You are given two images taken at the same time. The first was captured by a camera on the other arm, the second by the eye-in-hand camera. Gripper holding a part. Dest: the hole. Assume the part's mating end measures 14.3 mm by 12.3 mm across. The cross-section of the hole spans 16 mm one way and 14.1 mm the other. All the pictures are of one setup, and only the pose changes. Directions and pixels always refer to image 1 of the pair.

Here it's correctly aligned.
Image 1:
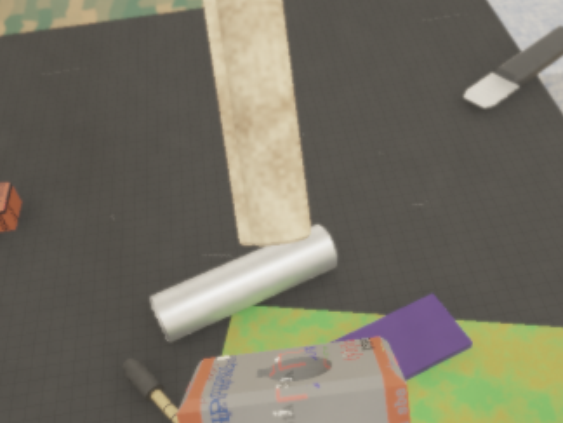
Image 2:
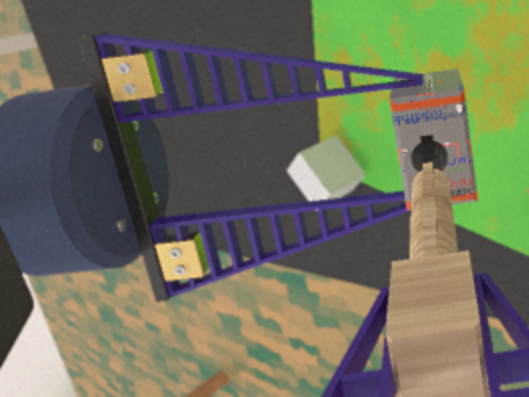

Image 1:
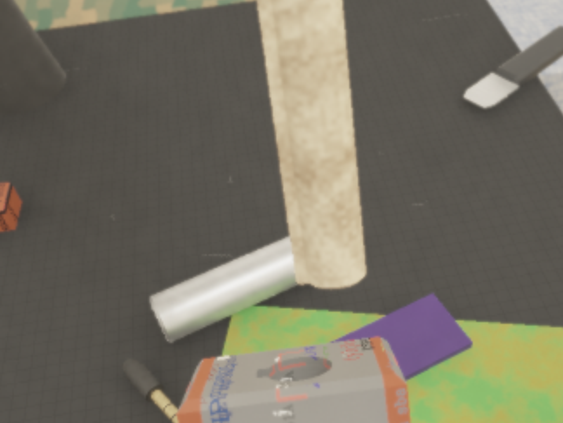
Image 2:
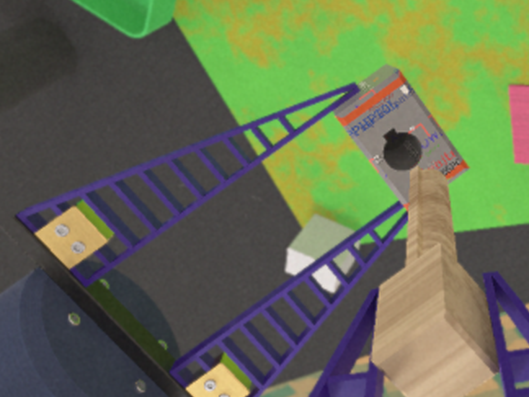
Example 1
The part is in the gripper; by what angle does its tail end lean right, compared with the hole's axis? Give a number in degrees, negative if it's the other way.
0

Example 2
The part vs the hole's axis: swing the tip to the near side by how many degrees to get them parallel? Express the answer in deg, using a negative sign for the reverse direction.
13

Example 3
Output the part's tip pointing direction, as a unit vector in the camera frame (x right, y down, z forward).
[0.12, 0.90, 0.41]

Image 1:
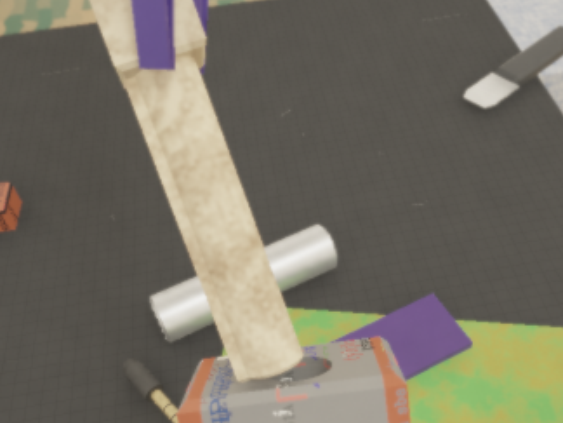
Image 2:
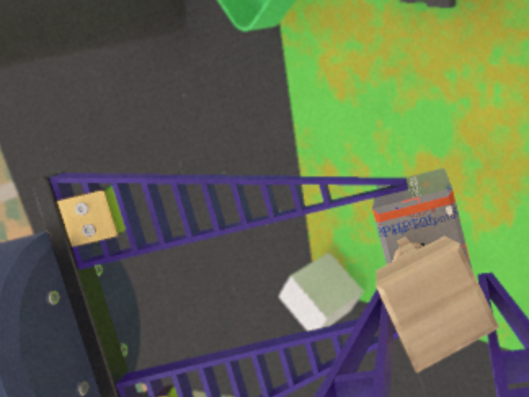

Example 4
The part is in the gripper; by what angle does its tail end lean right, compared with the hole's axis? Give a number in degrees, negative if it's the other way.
-12

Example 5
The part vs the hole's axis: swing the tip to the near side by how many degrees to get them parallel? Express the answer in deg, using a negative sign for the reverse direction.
-6

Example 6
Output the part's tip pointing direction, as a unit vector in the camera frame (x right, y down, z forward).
[0.34, 0.94, 0.10]

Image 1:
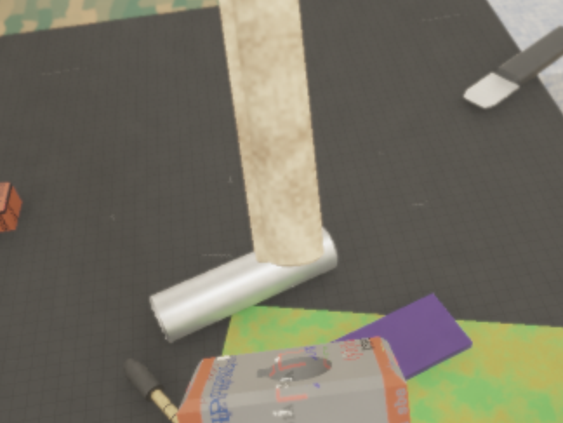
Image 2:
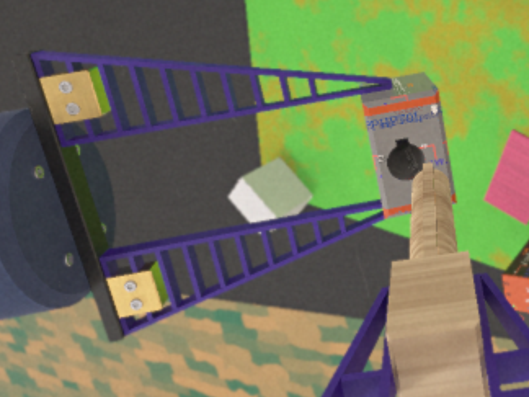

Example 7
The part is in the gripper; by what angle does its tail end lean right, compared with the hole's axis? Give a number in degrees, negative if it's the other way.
1

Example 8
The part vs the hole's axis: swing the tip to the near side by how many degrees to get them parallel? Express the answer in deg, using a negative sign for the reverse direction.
8

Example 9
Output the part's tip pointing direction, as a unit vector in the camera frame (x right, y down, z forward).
[0.11, 0.94, 0.33]
